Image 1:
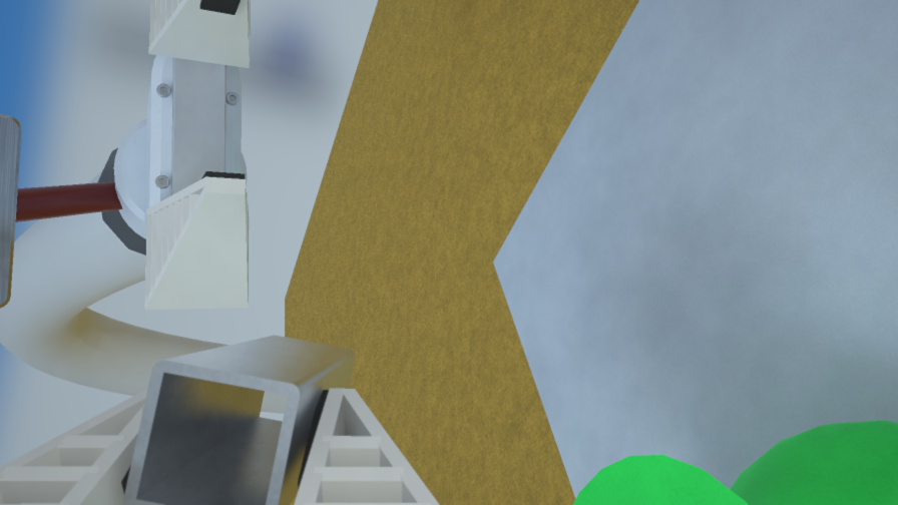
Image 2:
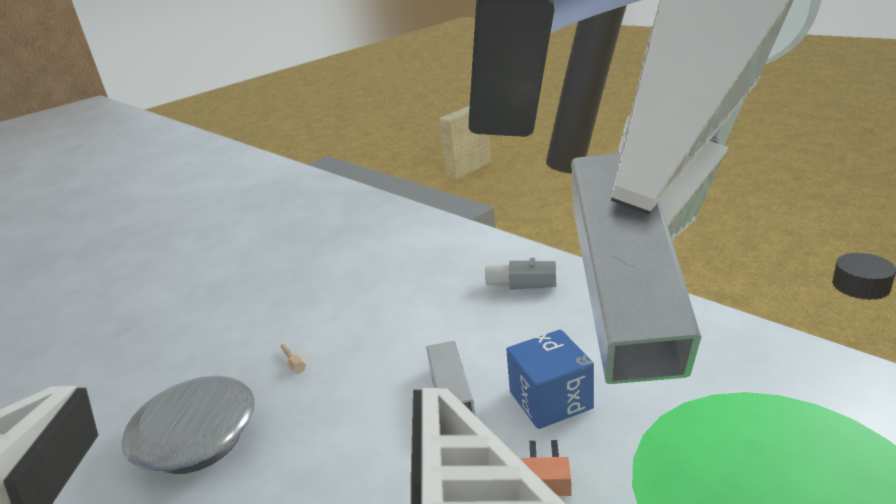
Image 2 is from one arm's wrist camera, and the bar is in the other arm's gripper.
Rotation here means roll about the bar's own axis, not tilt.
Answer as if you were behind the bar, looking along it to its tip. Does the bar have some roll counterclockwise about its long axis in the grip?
no
